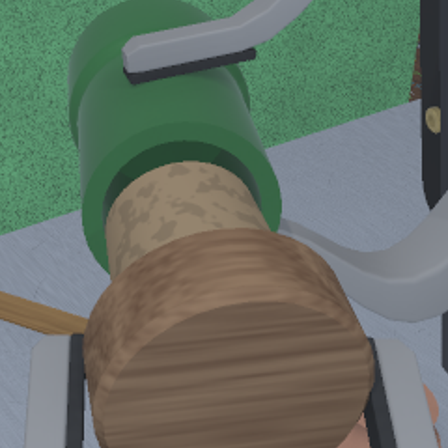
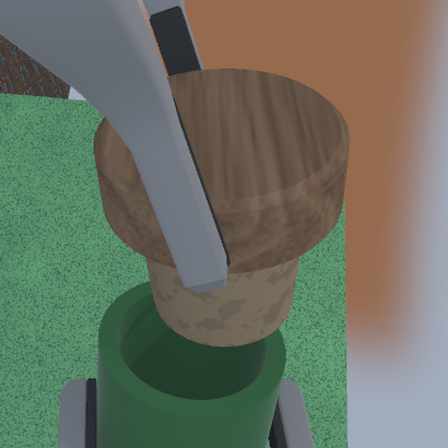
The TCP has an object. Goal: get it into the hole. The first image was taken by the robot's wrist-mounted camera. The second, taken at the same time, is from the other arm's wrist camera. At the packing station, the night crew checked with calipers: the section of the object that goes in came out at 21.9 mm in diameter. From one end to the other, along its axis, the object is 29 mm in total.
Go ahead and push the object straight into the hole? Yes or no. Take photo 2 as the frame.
No. Swing the object's rear end 7 degrees right and 6 degrees to the far side, pivoting on its leading end. Move the object 4 mm left and 2 mm to the near side. Then guide it straight in.
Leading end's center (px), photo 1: (180, 224)
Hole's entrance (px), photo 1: (182, 213)
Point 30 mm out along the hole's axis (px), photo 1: (213, 355)
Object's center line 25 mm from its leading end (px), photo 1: (228, 374)
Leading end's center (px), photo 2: (221, 291)
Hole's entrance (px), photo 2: (191, 338)
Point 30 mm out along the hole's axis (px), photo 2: (211, 172)
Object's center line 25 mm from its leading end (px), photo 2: (218, 153)
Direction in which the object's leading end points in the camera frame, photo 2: [0.12, 0.80, 0.59]
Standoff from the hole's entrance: 9 mm
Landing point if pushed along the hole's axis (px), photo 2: (215, 334)
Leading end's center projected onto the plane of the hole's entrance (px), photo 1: (173, 189)
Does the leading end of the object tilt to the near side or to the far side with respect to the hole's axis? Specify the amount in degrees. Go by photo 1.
Near side, 9 degrees
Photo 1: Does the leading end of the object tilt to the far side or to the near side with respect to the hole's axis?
Near side
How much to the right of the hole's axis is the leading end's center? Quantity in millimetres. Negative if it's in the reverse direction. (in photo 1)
-1
